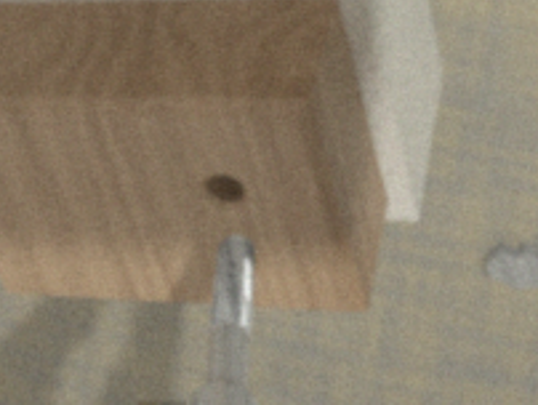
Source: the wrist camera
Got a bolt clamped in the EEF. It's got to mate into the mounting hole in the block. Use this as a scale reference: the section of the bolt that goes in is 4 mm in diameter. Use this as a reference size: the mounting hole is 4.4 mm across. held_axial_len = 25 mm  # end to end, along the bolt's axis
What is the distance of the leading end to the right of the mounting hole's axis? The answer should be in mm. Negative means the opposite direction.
3.0
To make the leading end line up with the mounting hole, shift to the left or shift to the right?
Left
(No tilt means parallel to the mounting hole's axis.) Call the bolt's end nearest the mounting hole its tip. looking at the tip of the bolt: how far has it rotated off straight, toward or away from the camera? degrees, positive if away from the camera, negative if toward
+14°
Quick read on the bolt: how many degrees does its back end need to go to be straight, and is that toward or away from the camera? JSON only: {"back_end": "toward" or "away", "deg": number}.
{"back_end": "away", "deg": 14}
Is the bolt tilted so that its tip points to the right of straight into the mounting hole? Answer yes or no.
no
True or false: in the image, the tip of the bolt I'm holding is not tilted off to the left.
False
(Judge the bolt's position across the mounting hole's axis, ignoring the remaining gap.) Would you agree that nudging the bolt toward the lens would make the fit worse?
Yes
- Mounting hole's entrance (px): (224, 192)
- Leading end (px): (237, 249)
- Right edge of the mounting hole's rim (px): (243, 198)
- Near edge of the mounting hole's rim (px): (228, 179)
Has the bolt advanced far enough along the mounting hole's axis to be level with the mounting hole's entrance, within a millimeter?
No
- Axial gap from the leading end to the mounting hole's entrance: 9.4 mm
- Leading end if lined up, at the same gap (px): (202, 261)
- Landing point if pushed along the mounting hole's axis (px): (257, 180)
